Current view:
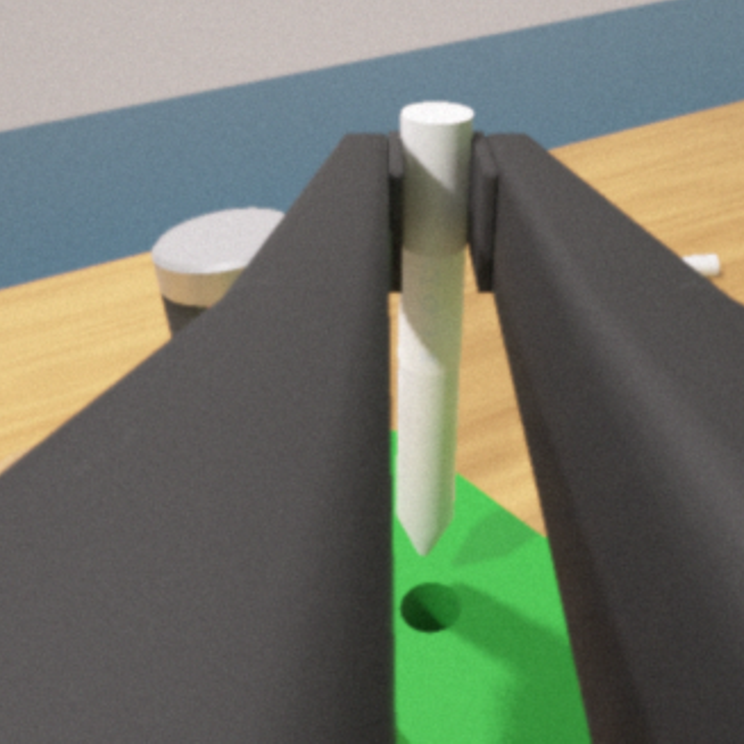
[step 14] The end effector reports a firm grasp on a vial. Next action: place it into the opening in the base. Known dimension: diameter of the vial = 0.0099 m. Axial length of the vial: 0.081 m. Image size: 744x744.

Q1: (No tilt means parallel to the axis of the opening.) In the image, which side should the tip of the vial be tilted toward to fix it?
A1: Right

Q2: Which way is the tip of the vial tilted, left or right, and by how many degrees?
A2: Left, 6 degrees

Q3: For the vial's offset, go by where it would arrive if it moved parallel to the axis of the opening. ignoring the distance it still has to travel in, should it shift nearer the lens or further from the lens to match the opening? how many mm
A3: nearer the lens, 4.4 mm

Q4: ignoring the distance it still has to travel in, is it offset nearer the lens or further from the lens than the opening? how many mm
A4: further from the lens, 4.4 mm
